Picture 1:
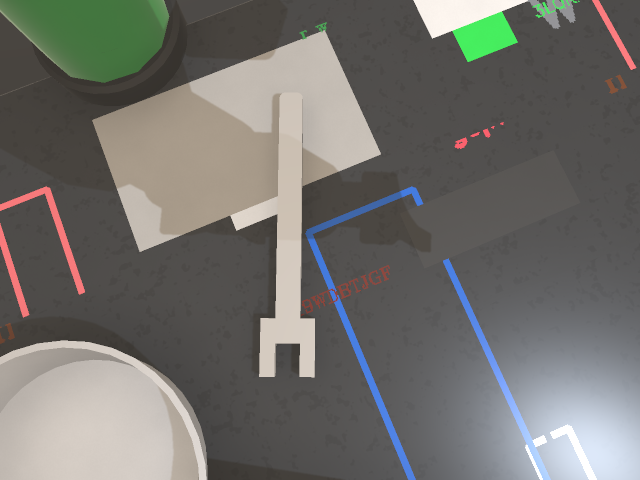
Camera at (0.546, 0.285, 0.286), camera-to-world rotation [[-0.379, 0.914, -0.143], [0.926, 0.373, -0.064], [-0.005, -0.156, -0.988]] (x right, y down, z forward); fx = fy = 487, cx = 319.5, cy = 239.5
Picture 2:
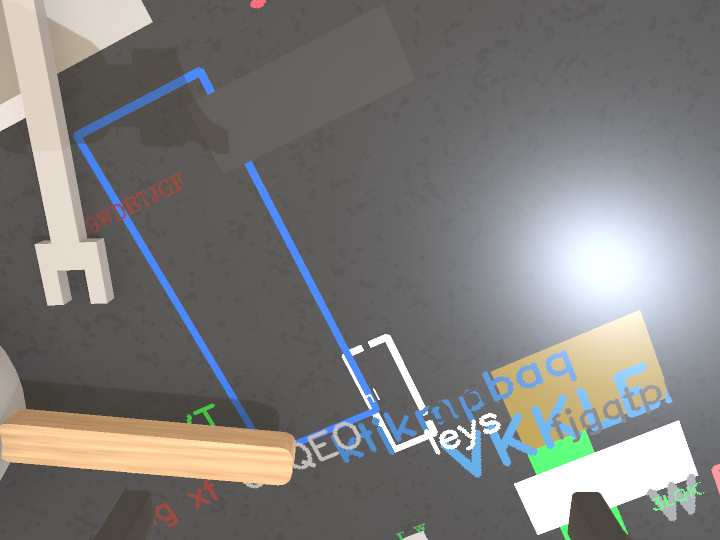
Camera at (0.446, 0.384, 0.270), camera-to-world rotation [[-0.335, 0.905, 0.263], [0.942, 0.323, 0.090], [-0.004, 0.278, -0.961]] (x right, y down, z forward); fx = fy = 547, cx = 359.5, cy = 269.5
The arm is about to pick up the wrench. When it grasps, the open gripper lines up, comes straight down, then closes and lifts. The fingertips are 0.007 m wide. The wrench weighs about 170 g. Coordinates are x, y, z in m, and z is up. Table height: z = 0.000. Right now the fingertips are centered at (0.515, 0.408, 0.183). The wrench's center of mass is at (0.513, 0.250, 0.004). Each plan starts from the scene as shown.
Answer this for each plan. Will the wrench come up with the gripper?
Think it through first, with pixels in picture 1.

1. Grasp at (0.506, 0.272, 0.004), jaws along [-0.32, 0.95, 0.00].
Open fingertips: (260, 241) and (395, 249)
Their height above the table: 0.004 m
Way in: clear.
The fingers overlap it by 0.004 m from their tips.
Width at the pads: 0.014 m
Once gripped, the pads press on it head-on.
Weight: about 170 g
Center of mass: (289, 242), 0.000 m horizontally from the middle of where it's gripped
The pads can hold that.
Answer: Yes.

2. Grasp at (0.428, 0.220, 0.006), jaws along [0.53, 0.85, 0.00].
Open fingertips: (260, 48) and (335, 147)
Their height above the table: 0.006 m
Way in: clear.
The fingers overlap it by 0.002 m from their tips.
They meet a corner or a slope.
That's too steep for friction to hold.
Answer: No.

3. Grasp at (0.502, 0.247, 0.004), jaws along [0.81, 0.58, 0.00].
Open fingertips: (276, 161) and (306, 289)
Their height above the table: 0.004 m
Way in: a finger hits the wrench at (282, 156).
Answer: No.
